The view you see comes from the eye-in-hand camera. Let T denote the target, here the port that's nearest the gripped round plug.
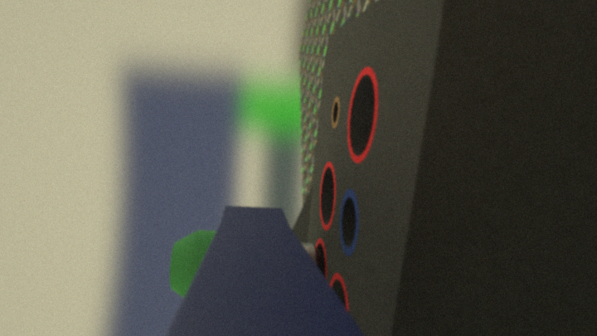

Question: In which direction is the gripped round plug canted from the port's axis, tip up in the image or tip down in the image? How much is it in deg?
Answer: 0°

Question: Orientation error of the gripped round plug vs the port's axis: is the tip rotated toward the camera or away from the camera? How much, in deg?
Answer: 0°

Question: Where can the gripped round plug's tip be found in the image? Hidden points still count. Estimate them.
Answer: (319,271)

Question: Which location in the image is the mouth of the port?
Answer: (319,271)

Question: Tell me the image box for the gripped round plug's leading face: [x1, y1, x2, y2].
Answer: [315, 251, 323, 290]

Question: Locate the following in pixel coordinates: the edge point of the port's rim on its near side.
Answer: (325,271)

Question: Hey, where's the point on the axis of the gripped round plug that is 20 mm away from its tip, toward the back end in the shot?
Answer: (259,268)

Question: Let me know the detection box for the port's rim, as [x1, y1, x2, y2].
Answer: [314, 243, 325, 299]

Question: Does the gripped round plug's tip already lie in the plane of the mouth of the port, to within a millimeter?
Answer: yes

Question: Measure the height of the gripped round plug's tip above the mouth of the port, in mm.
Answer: 0

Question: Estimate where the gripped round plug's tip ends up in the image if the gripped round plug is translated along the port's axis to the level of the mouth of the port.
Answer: (319,271)

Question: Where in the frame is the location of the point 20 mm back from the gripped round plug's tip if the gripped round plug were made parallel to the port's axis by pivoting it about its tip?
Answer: (259,268)
